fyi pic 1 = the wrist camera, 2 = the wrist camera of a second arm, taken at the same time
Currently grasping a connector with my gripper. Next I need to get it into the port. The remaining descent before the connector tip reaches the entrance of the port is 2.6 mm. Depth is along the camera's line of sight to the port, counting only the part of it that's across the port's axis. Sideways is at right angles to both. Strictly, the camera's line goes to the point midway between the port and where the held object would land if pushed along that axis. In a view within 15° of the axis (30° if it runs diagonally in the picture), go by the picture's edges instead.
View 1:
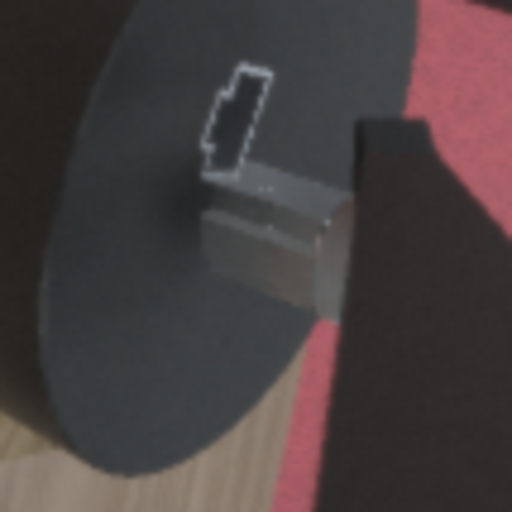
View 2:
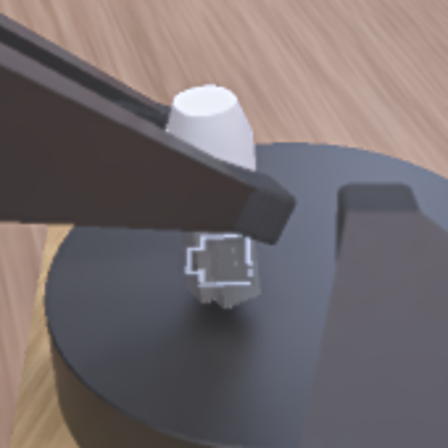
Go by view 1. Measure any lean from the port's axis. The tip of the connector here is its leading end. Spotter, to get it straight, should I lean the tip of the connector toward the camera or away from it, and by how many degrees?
Toward the camera, 4°

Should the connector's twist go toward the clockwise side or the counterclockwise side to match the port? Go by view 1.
clockwise

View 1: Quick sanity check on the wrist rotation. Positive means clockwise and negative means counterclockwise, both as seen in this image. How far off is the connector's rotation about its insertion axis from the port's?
-27°

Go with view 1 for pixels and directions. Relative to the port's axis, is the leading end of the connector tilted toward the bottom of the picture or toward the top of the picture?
down

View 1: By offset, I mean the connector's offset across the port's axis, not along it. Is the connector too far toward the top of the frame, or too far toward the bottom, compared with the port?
Too far toward the bottom

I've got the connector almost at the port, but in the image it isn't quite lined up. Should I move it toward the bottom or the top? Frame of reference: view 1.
top
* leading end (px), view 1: (227, 214)
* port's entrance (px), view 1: (237, 123)
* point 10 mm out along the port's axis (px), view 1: (309, 153)
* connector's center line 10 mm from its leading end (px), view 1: (300, 241)
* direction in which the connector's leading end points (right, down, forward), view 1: [-0.82, -0.18, 0.55]
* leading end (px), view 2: (225, 285)
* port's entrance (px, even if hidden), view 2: (225, 259)
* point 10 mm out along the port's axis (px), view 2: (222, 211)
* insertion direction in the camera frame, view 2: [0.04, 0.84, 0.53]
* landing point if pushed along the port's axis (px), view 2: (226, 298)
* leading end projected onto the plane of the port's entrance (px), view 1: (209, 206)
